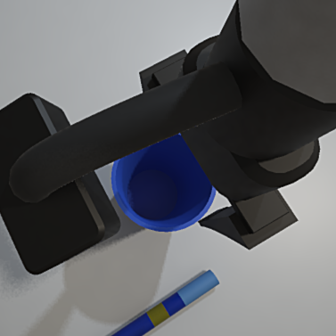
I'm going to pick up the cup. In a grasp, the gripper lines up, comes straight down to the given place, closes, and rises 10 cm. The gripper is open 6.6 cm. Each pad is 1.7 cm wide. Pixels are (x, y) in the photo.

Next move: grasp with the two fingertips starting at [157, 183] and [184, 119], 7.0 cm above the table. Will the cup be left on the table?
No.
